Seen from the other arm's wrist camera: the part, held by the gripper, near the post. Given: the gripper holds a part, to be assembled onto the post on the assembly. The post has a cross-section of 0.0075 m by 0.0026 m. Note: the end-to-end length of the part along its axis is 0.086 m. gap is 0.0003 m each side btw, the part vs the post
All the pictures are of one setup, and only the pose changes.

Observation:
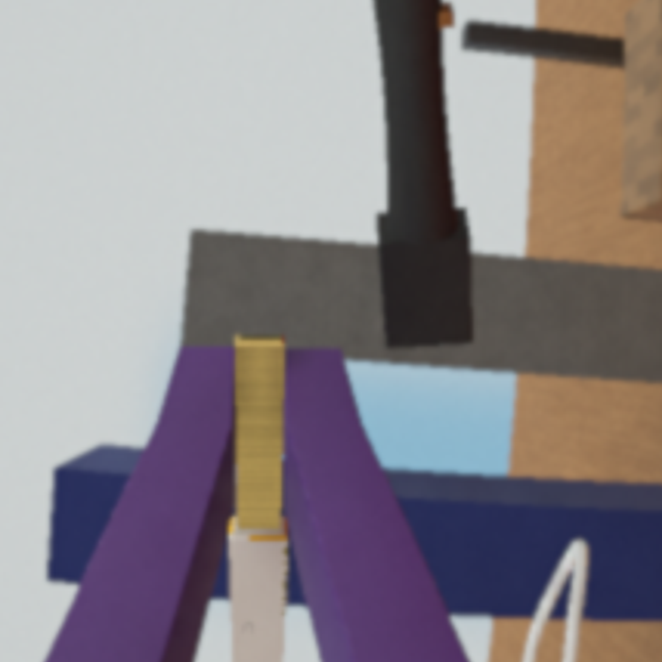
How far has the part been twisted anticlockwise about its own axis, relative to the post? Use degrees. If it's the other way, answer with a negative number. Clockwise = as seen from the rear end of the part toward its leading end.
-4

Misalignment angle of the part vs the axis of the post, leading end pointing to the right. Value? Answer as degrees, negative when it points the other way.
8

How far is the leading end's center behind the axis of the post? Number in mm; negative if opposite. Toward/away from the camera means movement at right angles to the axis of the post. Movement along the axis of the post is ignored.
2.6

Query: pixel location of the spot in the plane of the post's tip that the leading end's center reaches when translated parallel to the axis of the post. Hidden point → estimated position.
(427, 338)

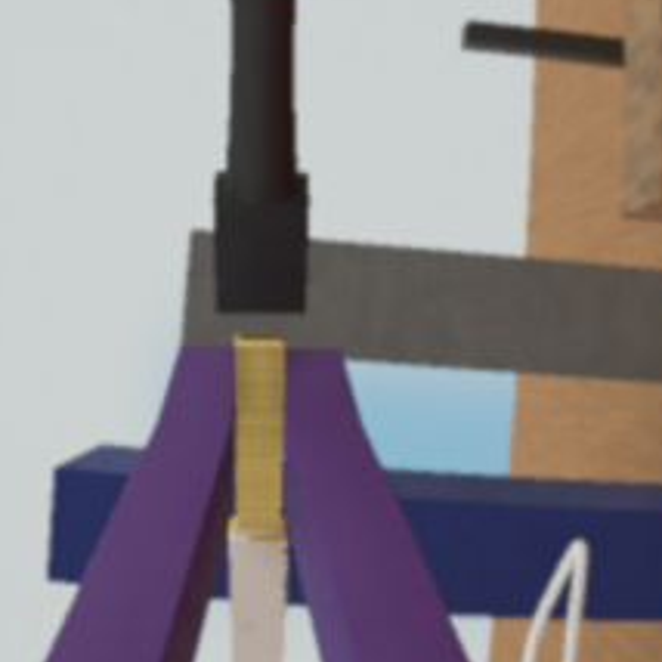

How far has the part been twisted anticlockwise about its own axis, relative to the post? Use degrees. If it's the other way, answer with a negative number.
0

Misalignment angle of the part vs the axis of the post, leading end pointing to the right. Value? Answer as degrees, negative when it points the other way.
0

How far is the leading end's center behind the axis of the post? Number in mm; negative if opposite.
0.0

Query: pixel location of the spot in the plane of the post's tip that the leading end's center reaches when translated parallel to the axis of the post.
(260, 337)

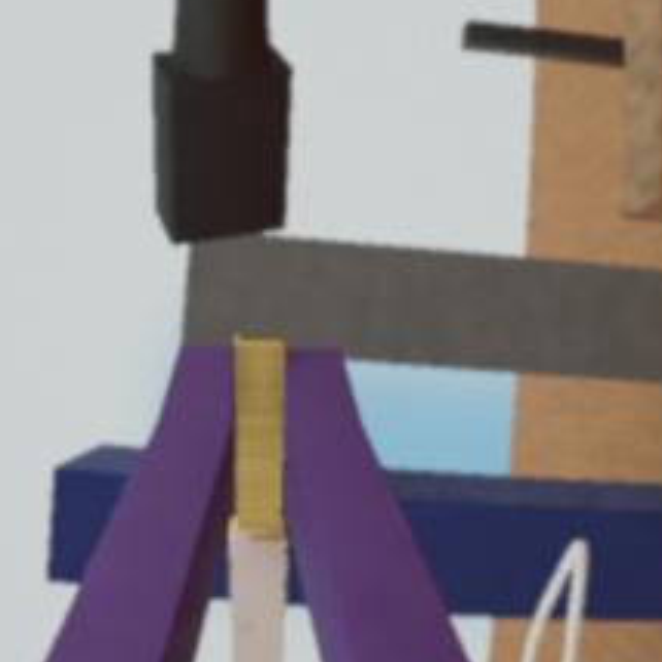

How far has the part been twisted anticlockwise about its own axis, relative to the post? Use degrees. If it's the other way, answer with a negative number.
18

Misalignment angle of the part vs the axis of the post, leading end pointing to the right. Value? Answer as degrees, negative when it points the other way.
-1

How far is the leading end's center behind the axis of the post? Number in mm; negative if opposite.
-25.8

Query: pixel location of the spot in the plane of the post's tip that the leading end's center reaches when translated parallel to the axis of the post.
(224, 460)

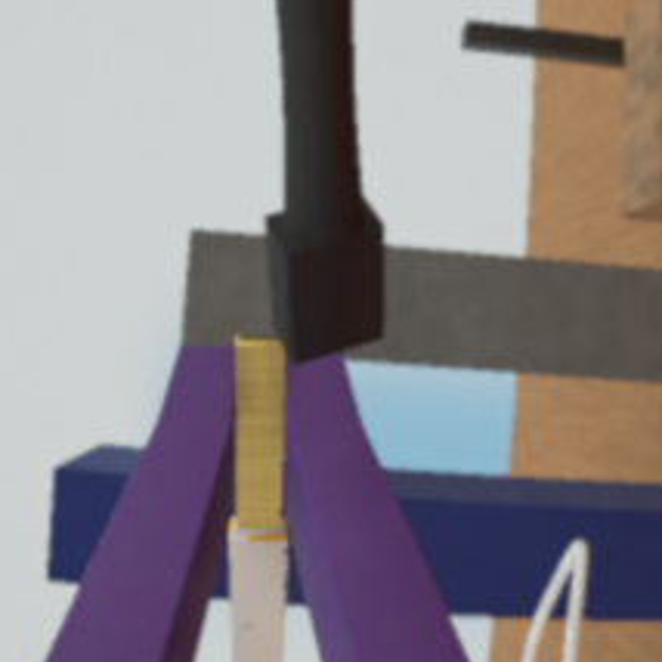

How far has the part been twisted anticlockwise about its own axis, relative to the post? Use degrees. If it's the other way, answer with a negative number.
19

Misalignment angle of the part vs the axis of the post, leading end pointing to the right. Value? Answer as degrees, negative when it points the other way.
4

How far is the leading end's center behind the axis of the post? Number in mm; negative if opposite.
-14.0

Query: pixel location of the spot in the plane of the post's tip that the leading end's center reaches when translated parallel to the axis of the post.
(324, 402)

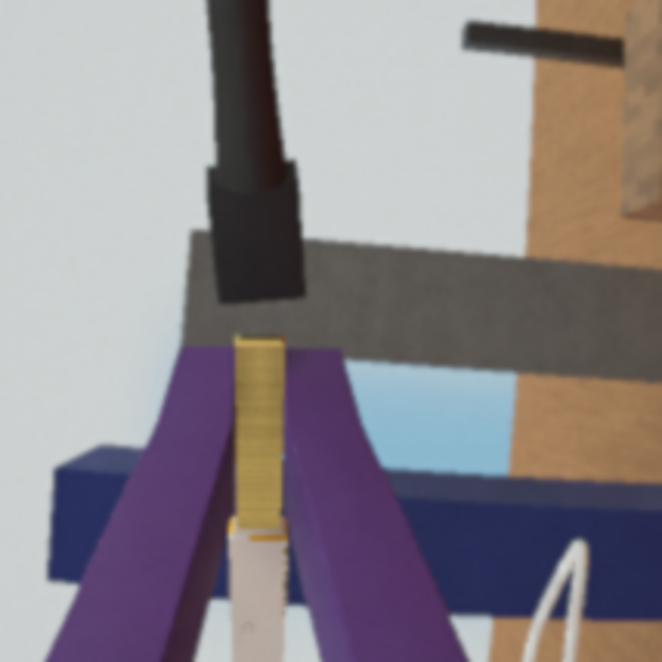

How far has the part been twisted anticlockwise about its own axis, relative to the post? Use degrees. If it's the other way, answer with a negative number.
3

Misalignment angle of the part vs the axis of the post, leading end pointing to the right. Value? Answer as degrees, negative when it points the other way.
4

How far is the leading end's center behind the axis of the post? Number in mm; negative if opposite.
3.3

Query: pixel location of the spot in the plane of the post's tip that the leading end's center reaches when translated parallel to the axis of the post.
(260, 324)

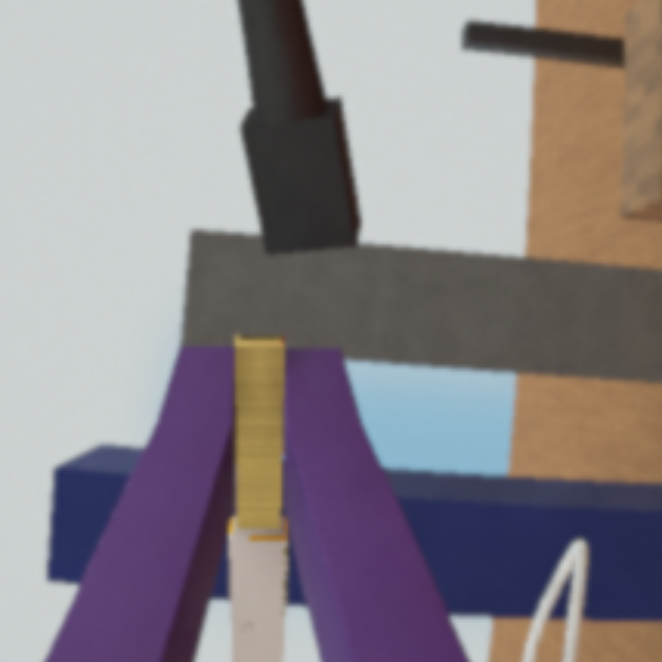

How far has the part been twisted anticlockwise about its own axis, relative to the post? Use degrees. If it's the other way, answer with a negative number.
-9

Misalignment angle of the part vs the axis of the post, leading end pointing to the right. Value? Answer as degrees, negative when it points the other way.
11

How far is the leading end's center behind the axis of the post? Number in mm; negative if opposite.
-0.3

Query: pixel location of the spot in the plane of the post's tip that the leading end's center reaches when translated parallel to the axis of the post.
(310, 340)

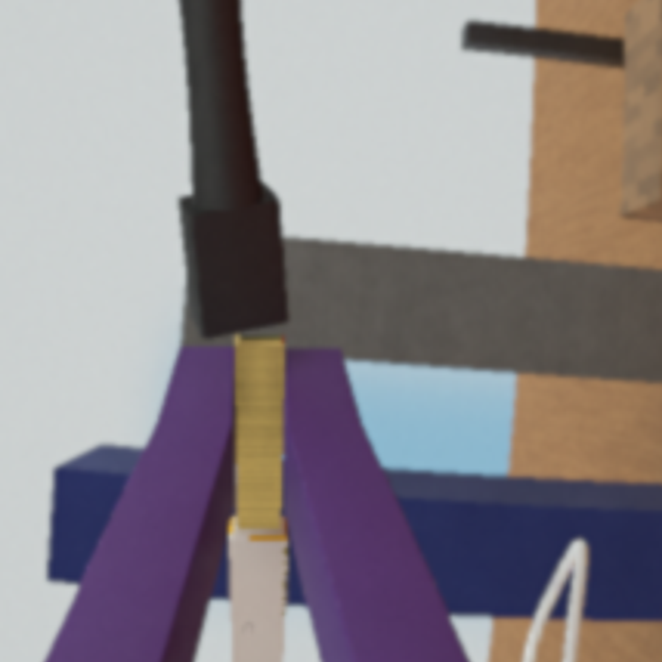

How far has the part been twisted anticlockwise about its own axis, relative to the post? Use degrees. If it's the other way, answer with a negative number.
17

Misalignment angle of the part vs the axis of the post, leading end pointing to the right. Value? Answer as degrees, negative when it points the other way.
5

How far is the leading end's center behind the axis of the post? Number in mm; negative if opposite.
-1.9

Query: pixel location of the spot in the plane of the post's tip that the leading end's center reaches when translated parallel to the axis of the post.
(239, 345)

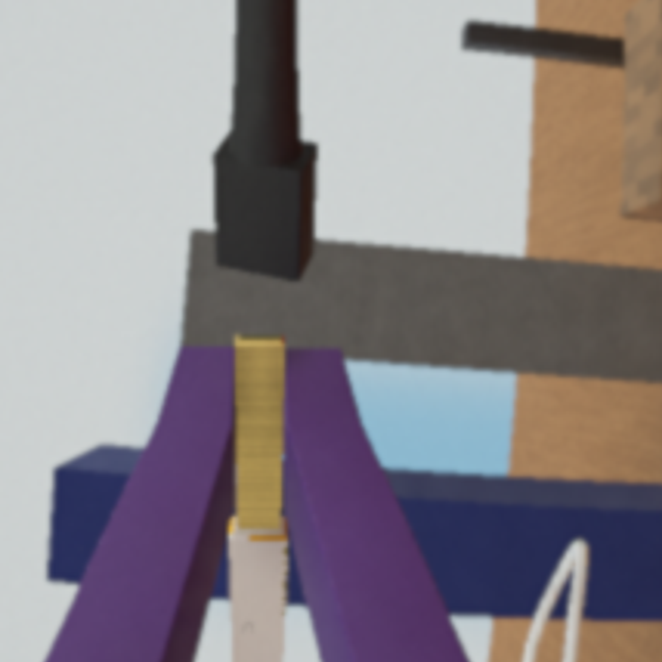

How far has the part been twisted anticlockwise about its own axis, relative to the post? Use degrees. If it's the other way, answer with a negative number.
-18

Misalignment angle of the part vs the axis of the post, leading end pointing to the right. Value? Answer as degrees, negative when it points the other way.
0

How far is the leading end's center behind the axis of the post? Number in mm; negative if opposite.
5.2

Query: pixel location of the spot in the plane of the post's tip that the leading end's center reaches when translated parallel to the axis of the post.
(264, 316)
